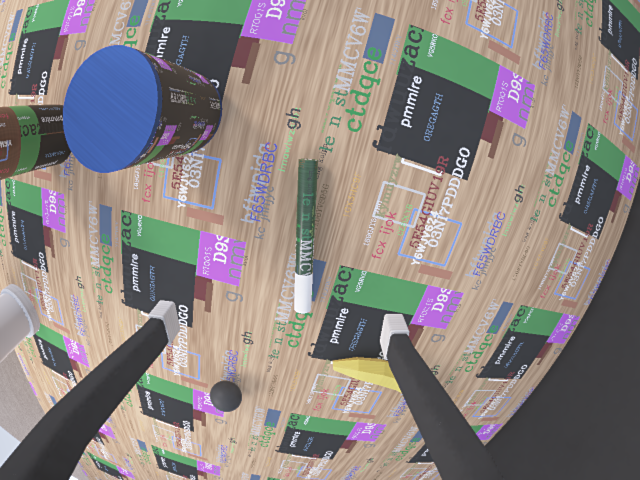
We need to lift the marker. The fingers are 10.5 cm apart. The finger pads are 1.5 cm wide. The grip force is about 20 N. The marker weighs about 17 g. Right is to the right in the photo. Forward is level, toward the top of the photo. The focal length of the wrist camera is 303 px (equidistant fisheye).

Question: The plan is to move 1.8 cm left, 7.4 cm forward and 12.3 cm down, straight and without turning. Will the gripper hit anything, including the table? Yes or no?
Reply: Yes
